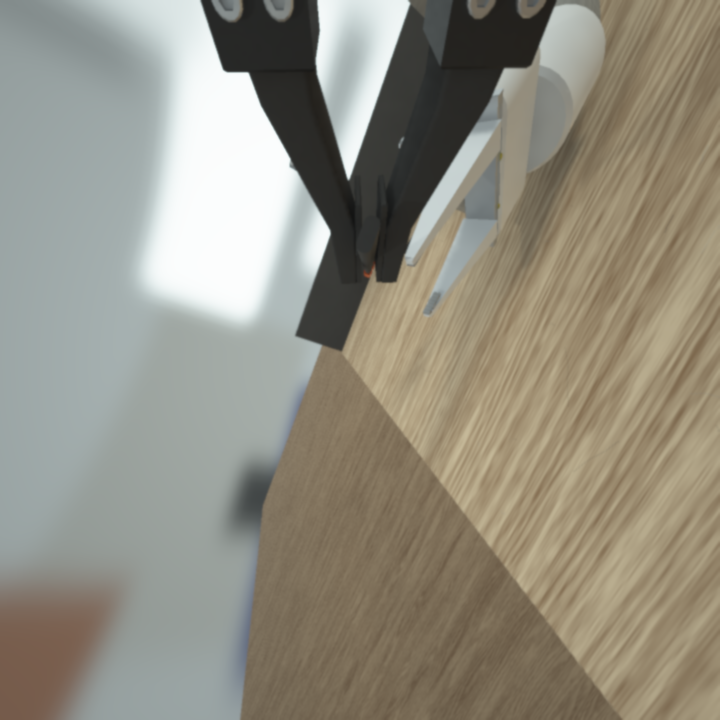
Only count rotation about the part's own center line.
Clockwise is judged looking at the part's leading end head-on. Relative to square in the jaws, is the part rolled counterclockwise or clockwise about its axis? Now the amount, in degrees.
22.9° counterclockwise

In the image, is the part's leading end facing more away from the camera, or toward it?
away

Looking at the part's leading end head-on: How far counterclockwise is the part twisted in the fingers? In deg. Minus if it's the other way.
22.9
